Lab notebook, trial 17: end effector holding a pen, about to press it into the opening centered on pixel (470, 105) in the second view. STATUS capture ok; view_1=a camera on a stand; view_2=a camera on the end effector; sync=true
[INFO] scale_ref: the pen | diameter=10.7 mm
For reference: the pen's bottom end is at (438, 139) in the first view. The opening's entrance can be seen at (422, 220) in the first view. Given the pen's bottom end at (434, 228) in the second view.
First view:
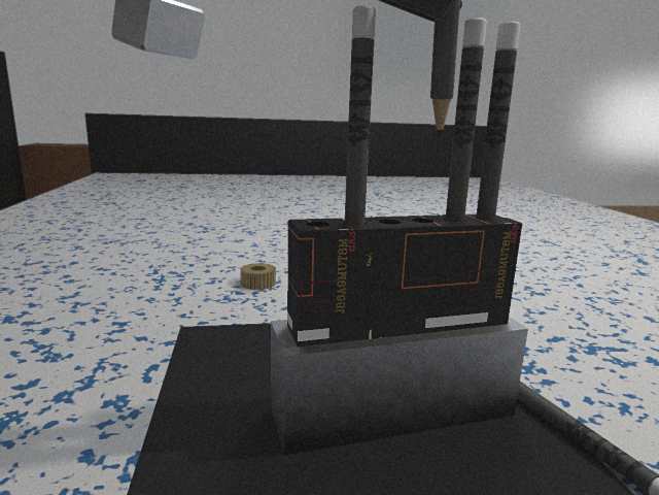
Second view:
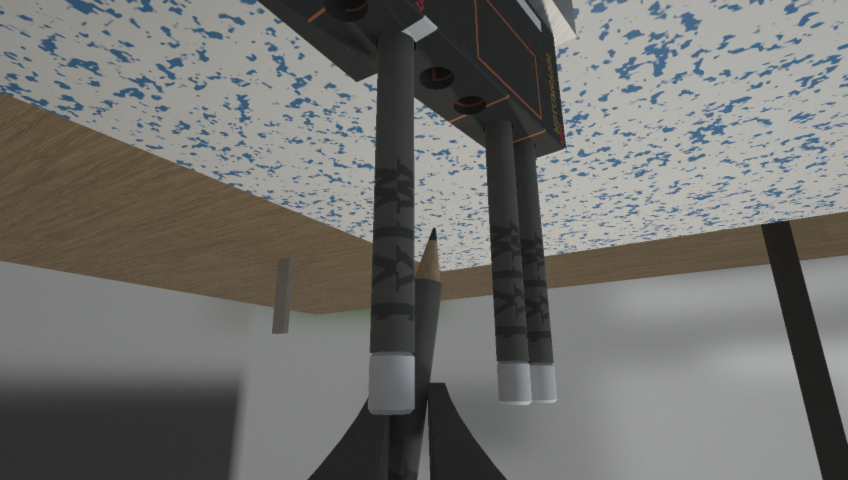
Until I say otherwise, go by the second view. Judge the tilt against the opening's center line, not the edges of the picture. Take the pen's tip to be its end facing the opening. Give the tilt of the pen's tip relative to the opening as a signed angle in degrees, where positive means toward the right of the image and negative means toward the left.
+8.3°

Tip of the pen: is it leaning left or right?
Right.

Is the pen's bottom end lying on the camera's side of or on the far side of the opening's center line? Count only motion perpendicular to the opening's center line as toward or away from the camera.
Far side

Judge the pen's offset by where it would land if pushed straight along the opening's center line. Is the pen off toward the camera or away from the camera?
away from the camera

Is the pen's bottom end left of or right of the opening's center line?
Left

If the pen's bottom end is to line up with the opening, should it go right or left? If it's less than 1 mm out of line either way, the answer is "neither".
Right

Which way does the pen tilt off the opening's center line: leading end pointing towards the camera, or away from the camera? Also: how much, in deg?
Away, 0.7°
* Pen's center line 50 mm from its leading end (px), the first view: (446, 27)
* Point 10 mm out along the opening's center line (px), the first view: (424, 202)
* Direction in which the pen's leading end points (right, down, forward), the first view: [0.02, 0.91, 0.40]
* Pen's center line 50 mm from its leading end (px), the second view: (413, 376)
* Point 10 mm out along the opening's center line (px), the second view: (471, 130)
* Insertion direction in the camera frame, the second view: [-0.01, -0.95, 0.30]
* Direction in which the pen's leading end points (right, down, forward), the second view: [0.14, -0.94, 0.30]
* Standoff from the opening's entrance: 44 mm
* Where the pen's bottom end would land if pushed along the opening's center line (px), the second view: (432, 116)
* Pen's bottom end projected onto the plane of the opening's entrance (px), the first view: (430, 226)

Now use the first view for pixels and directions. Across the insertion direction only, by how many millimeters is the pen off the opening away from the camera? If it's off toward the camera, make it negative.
-14 mm

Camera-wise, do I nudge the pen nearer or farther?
farther
